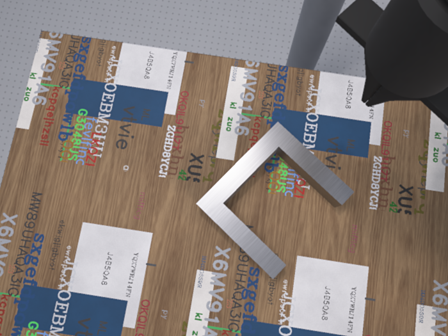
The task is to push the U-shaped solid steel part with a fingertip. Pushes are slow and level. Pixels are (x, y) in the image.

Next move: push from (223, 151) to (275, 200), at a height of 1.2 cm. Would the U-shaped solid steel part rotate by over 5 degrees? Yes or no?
No
